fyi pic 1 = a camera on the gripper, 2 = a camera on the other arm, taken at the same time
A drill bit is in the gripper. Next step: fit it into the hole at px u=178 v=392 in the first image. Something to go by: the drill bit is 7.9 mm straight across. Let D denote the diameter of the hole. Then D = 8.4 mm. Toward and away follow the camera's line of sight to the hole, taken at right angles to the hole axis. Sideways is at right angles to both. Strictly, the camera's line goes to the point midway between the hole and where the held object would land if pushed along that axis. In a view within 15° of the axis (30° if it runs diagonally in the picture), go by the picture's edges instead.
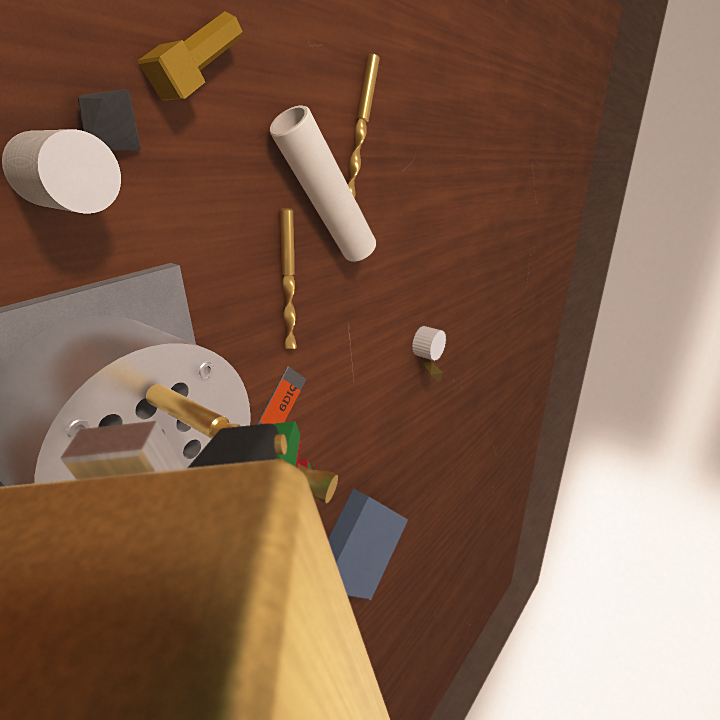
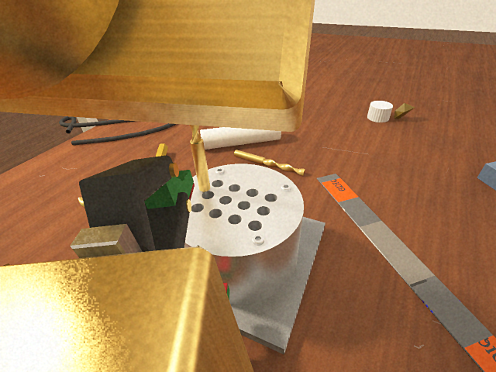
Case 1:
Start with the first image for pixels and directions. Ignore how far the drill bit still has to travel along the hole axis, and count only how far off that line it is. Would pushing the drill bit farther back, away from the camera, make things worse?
No
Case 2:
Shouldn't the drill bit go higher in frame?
Yes
